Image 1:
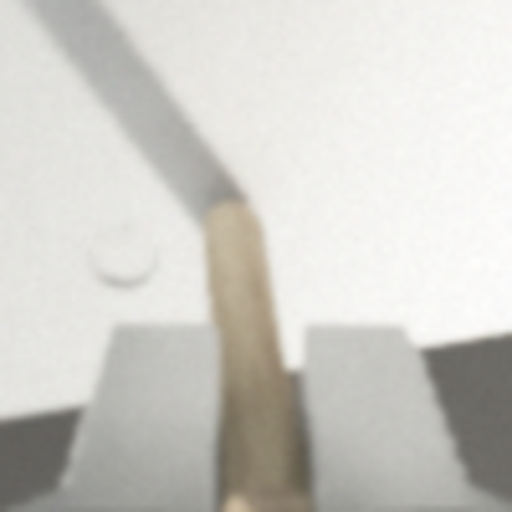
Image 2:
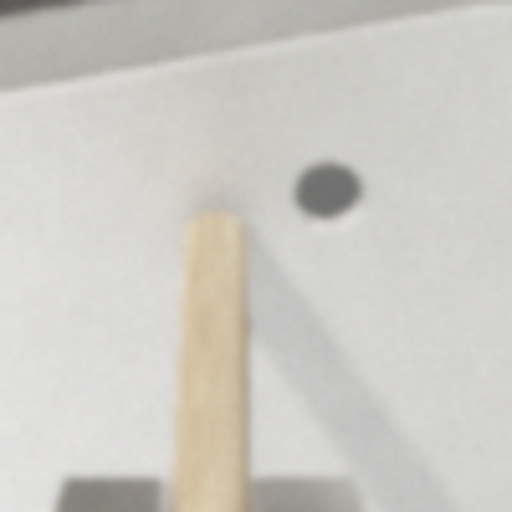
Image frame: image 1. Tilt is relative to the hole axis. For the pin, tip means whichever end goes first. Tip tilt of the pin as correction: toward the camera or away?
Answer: As correction, the tip should be tilted 6° toward the camera.
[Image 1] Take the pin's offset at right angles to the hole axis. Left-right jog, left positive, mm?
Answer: 9 mm
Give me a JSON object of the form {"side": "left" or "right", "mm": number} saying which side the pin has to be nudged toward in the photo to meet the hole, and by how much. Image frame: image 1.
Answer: {"side": "left", "mm": 9}
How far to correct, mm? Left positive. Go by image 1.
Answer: 9 mm
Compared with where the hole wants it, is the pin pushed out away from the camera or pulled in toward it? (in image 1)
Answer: Pulled in
